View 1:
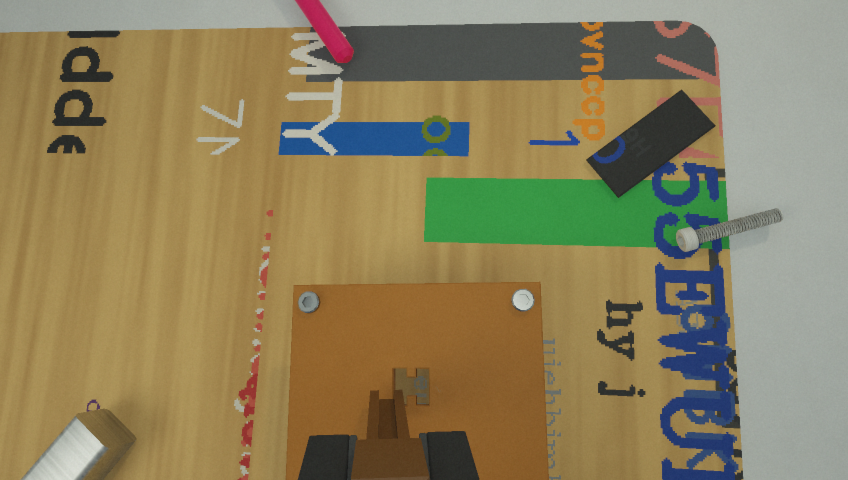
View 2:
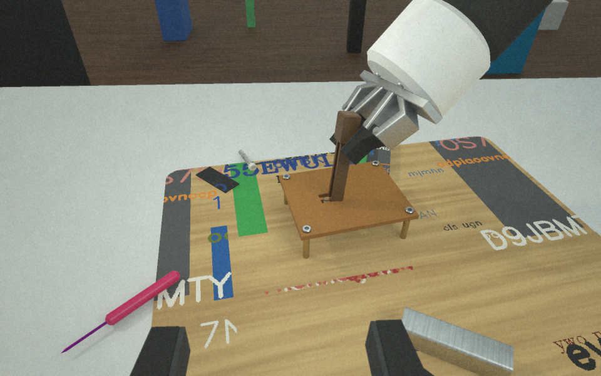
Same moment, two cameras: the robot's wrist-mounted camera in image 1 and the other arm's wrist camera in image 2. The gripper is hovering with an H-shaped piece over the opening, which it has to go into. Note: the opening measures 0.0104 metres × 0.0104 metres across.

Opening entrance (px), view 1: (410, 387)
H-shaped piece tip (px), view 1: (386, 405)
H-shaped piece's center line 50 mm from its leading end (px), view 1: (388, 475)
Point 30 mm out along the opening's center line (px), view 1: (395, 397)
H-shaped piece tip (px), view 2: (335, 198)
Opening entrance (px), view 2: (326, 197)
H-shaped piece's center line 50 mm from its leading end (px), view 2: (345, 137)
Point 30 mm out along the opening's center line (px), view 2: (328, 166)
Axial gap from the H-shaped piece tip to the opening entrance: 3.5 mm
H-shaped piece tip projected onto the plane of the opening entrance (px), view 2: (335, 201)
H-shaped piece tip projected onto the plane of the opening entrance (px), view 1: (388, 404)
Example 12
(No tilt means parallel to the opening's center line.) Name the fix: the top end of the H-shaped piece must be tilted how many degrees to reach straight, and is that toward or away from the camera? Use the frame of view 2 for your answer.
13 degrees toward the camera
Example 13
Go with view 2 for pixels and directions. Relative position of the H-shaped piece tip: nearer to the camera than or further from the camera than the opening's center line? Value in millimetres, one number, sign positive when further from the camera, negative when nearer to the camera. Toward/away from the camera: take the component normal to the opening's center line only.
-4.4
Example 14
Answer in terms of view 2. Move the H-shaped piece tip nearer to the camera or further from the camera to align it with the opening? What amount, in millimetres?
Further, 4.4 mm
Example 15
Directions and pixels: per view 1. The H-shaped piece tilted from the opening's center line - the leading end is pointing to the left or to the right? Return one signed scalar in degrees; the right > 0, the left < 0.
-10
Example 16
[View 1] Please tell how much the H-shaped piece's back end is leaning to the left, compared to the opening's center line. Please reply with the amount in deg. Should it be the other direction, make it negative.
-10
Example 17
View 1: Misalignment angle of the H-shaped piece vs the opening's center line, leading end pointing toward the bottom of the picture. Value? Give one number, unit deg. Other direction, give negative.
-9
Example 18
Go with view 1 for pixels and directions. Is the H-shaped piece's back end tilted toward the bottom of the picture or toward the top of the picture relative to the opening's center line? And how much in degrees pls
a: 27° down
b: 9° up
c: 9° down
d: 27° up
c
